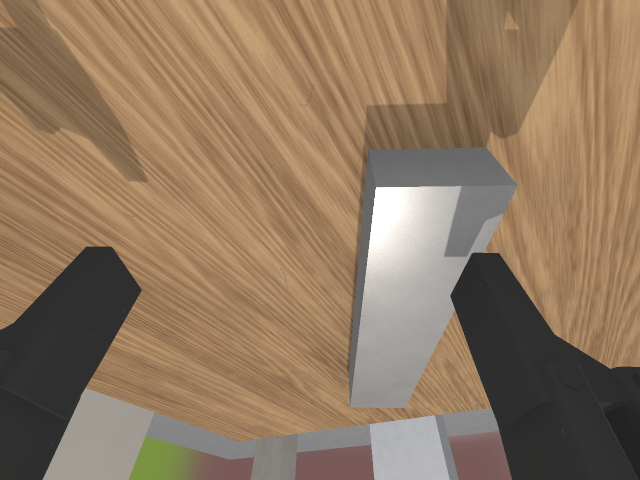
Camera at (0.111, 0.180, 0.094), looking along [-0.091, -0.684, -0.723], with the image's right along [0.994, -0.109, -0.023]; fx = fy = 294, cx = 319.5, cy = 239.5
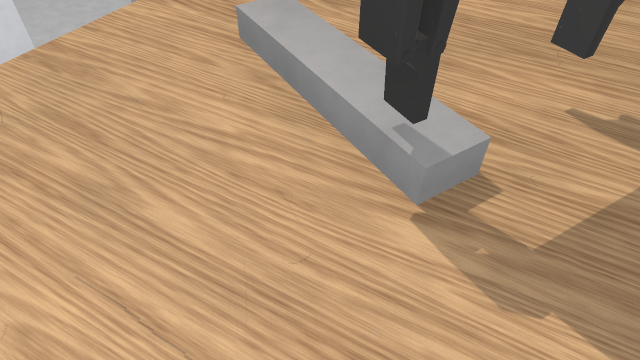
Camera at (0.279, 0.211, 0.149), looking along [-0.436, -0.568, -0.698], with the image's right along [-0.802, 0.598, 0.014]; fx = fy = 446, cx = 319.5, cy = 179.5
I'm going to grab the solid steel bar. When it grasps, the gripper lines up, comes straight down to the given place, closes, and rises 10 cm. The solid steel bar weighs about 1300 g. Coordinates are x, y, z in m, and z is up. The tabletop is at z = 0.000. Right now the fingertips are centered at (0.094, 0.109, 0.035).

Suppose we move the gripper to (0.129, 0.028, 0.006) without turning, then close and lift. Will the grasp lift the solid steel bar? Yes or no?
Yes
